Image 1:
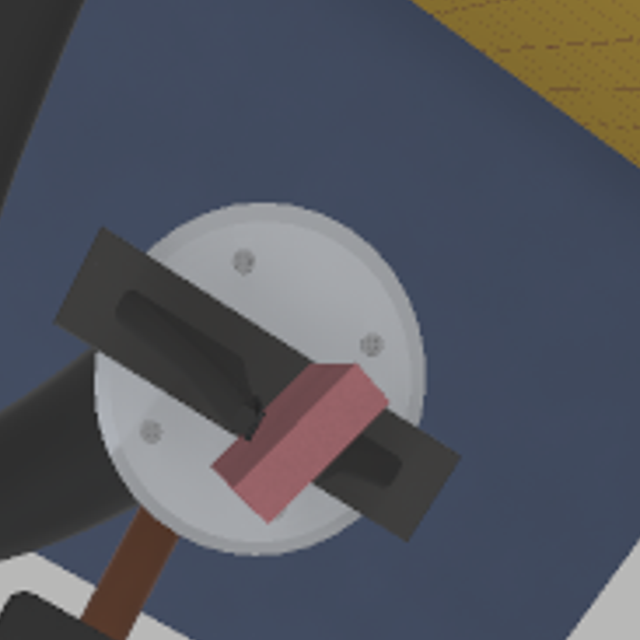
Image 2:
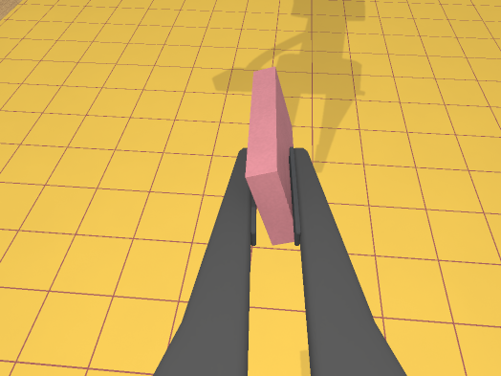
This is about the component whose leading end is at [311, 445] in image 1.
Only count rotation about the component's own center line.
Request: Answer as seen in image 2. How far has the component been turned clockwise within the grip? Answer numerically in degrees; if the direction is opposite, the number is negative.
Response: -15
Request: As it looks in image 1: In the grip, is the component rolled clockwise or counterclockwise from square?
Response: Clockwise
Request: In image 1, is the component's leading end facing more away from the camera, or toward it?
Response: Toward
